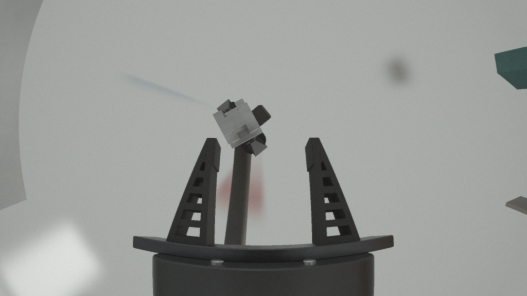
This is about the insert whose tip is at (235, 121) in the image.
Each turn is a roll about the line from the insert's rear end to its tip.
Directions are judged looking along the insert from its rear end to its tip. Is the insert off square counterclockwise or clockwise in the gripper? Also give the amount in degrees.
Counterclockwise, 11 degrees
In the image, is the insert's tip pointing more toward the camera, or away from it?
Toward
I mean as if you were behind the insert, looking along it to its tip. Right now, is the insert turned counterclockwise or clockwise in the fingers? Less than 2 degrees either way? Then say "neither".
Counterclockwise
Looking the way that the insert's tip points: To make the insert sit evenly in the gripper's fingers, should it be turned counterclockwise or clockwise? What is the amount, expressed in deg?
Clockwise, 11 degrees
